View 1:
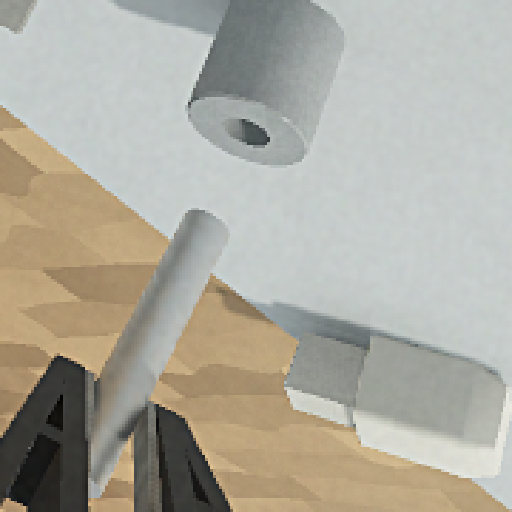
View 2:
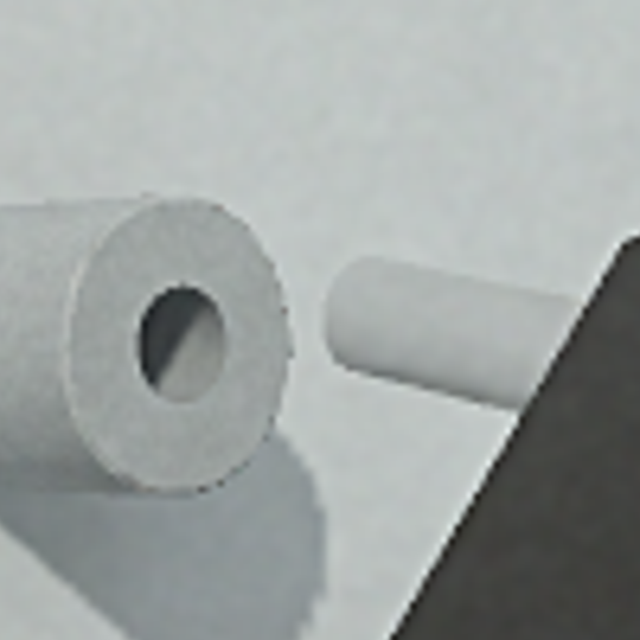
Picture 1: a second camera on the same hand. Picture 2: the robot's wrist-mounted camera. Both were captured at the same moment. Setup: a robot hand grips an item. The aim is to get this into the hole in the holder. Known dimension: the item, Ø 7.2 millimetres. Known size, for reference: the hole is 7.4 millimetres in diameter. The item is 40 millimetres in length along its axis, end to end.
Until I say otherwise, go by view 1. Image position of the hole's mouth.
(246,132)
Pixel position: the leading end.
(207,226)
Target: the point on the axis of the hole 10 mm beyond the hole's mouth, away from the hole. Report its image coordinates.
(223,191)
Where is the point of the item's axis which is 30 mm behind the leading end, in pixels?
(111,410)
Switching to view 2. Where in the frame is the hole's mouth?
(182,344)
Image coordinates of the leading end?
(366,314)
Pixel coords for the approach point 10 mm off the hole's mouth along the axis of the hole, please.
(286,343)
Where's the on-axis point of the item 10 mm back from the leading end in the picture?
(477,339)
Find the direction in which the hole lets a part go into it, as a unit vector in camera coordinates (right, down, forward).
[-0.70, 0.13, 0.70]
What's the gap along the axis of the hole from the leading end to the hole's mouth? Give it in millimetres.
14.5 mm
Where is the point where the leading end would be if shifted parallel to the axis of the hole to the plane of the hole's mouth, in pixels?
(213,317)
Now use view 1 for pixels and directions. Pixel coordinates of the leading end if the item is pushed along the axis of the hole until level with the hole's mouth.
(239,139)
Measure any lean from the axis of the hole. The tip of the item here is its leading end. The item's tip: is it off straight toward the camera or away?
Away, by 8°.
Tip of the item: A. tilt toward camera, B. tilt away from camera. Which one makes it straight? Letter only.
A
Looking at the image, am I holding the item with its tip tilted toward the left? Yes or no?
No
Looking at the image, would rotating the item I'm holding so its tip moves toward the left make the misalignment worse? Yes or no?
No
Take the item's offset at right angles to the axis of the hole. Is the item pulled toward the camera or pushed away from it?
pushed
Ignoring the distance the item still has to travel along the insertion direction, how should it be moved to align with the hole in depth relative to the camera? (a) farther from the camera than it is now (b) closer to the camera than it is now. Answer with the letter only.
b
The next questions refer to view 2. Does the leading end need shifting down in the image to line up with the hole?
yes
